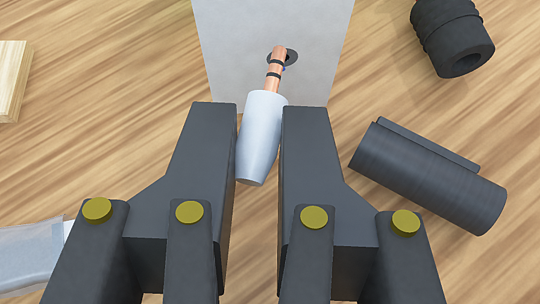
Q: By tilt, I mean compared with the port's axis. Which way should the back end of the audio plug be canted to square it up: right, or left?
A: It should be canted right.
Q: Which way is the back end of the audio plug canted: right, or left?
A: It's canted left.
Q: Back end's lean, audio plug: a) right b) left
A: b
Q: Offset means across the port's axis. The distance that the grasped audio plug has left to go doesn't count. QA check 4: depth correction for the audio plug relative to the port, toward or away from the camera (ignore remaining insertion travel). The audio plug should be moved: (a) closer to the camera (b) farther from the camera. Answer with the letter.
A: b
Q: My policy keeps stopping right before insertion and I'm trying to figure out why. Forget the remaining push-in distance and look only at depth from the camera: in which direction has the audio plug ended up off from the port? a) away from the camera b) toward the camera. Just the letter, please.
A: b
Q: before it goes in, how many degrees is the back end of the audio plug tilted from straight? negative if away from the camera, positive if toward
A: -5°
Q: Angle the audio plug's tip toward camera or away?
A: away
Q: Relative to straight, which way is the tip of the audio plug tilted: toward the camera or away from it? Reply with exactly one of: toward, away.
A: toward
